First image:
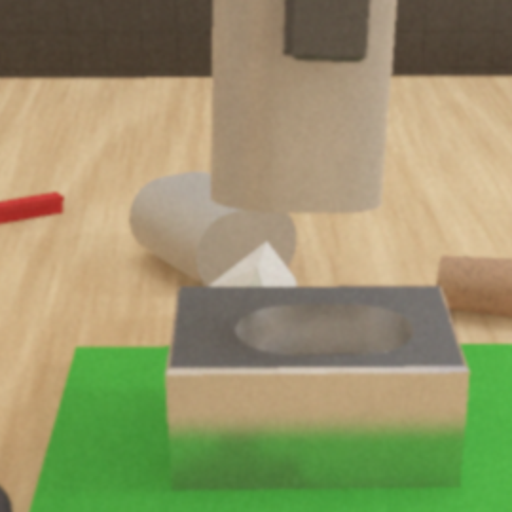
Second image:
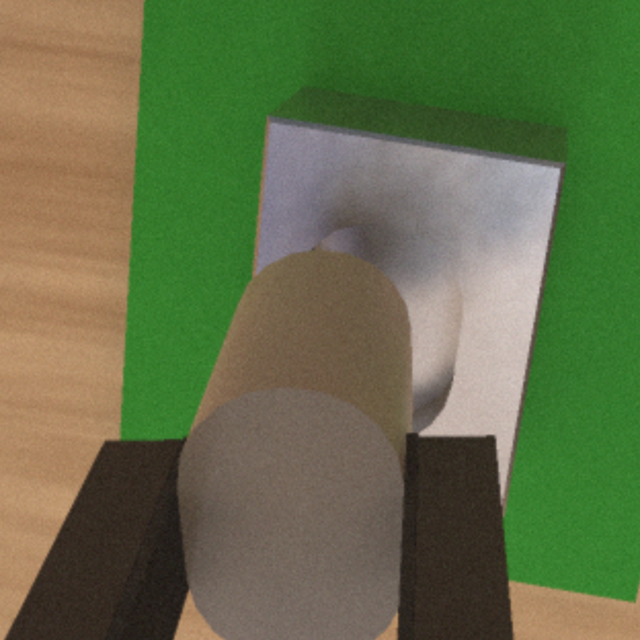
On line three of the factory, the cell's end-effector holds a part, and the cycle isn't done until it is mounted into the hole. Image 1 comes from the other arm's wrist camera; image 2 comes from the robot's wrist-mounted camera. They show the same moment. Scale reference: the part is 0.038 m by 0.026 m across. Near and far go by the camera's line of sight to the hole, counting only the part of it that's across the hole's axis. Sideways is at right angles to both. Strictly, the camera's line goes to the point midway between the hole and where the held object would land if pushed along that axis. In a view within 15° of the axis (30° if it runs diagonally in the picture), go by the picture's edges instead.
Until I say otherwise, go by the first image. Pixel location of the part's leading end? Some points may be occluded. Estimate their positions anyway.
(296, 200)
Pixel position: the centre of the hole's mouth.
(324, 328)
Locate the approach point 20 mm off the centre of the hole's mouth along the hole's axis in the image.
(326, 247)
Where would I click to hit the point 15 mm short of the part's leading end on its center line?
(299, 130)
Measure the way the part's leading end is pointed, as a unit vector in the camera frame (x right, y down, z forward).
[-0.05, 0.91, 0.42]
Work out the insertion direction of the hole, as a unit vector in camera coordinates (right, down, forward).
[-0.01, 0.85, 0.52]
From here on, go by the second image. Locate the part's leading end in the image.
(325, 368)
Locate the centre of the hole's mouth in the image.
(373, 337)
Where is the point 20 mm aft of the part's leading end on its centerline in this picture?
(312, 433)
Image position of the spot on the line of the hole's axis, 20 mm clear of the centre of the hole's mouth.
(354, 382)
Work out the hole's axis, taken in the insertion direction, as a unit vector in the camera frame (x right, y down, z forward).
[0.09, -0.32, 0.94]
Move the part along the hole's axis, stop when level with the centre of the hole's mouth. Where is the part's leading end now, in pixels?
(360, 298)
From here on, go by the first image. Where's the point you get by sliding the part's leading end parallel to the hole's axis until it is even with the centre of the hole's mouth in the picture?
(296, 334)
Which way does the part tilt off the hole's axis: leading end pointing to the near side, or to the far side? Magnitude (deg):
7 degrees to the near side
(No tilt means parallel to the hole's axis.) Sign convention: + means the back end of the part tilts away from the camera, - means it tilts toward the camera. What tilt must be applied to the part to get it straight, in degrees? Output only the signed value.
-7
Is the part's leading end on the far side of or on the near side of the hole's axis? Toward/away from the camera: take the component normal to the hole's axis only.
Near side
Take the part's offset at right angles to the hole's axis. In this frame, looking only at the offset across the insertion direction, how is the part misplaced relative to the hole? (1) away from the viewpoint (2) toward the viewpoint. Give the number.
2
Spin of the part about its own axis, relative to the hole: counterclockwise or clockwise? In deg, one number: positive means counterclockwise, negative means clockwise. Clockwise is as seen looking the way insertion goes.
8
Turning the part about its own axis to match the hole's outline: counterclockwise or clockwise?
Clockwise
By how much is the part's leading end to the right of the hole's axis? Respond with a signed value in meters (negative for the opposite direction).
-0.0067
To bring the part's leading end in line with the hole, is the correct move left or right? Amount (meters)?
0.0067 m right
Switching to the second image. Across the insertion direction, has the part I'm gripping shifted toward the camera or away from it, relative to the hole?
It has shifted toward the camera.
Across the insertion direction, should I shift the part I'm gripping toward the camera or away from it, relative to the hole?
I should shift it away from the camera.
